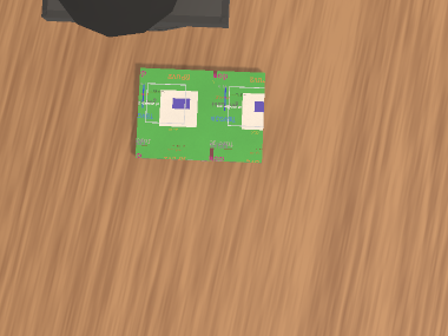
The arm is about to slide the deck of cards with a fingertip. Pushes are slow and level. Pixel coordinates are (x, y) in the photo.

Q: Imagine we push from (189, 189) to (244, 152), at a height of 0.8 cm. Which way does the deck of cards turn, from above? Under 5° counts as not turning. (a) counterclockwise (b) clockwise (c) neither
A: a
